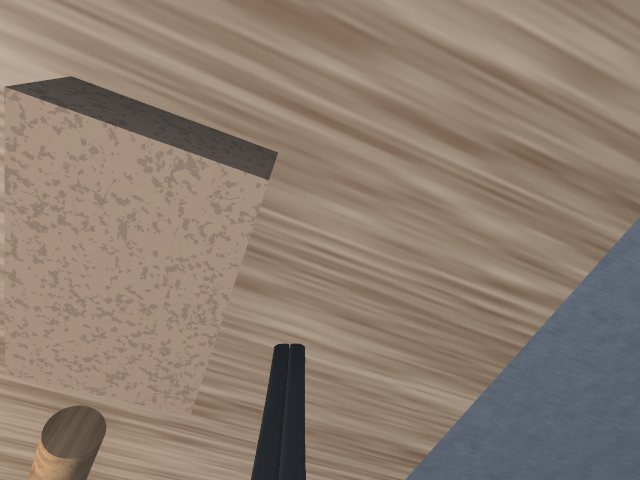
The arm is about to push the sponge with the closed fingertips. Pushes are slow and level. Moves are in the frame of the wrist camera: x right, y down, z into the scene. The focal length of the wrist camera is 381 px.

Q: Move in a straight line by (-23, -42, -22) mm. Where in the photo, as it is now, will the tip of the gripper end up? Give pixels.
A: (211, 238)

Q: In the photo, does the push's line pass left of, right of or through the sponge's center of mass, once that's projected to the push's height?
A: Right of it

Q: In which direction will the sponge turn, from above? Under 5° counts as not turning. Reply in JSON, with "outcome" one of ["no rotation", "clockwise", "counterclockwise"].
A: {"outcome": "counterclockwise"}

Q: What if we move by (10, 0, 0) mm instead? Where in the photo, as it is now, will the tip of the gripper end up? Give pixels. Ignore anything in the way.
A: (315, 350)
